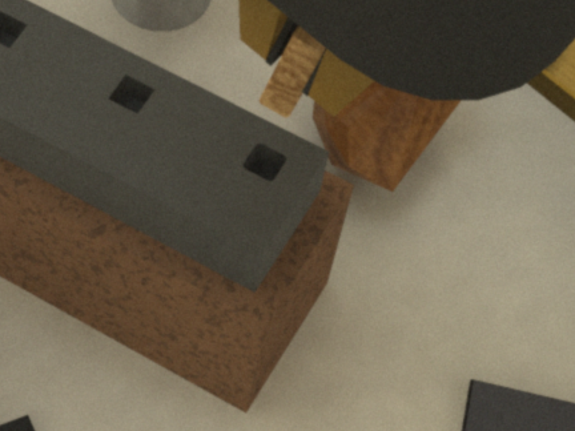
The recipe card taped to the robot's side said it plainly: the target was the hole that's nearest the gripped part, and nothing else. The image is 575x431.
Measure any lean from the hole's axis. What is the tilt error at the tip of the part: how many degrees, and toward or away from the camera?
4.1° away from the camera
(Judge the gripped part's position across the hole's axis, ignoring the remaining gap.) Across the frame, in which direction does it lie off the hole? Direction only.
right
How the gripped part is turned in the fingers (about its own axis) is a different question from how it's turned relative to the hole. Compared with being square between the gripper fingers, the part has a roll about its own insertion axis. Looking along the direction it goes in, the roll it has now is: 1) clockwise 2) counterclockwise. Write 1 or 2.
2
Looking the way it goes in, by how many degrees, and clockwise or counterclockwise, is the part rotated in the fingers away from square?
It's rotated 11.8° counterclockwise away from square.
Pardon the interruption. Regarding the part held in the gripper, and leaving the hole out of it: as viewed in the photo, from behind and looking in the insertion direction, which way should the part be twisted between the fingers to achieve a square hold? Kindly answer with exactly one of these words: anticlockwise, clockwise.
clockwise
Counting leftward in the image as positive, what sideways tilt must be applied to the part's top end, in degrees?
9.2°
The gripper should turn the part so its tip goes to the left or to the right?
So the tip goes to the right.
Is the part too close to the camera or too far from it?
Too far
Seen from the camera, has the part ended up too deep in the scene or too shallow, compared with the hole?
Too deep
